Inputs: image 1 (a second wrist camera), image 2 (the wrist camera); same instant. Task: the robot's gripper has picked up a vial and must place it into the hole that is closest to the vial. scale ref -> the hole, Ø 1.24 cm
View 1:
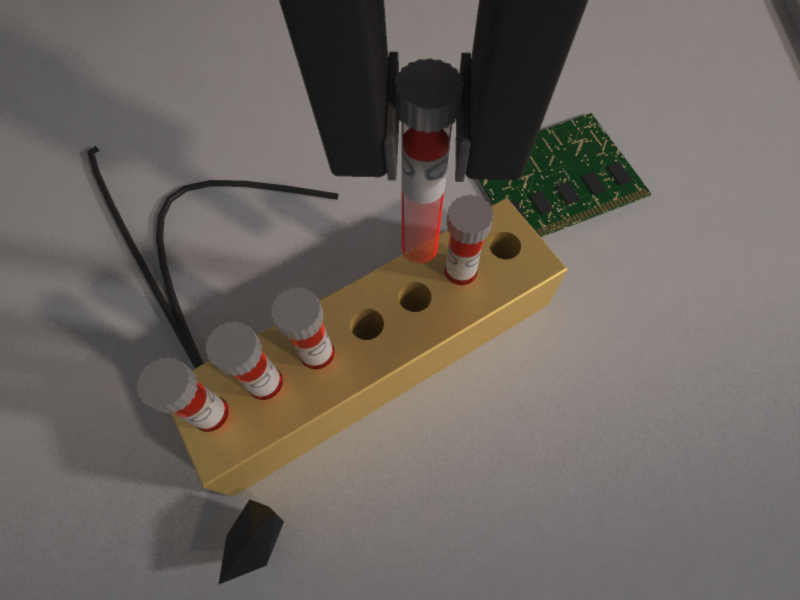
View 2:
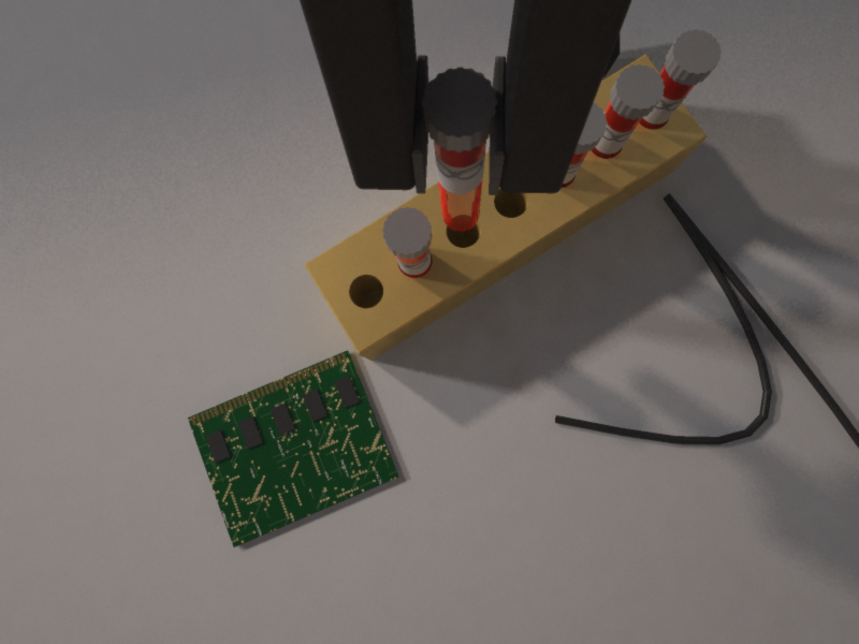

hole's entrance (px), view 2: [463, 231]
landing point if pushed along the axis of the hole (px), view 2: [459, 239]
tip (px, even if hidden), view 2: [460, 214]
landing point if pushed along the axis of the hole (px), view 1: [418, 289]
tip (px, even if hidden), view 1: [419, 249]
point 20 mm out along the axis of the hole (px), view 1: [415, 271]
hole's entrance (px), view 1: [415, 296]

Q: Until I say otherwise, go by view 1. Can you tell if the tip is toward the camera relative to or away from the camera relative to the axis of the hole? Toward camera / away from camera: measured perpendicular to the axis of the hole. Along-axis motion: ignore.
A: away

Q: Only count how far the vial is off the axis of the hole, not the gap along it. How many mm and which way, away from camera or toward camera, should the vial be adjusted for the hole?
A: 3.3 mm toward the camera.

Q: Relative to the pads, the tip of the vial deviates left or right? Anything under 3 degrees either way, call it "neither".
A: neither
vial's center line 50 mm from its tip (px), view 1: [425, 144]

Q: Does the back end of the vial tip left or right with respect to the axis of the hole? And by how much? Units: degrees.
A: right, 1 degree
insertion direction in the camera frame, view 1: [0.02, 0.42, 0.91]
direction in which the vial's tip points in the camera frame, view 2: [0.06, 0.13, 0.99]

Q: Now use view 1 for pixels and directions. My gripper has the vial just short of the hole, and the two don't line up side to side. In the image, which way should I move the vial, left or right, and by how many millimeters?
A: Left, 1.4 mm

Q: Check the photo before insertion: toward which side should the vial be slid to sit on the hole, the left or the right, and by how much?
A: The left, 1.4 mm
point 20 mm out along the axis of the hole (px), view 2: [464, 213]
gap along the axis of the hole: 29.4 mm

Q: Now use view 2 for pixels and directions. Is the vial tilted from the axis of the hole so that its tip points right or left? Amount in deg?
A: right, 1 degree
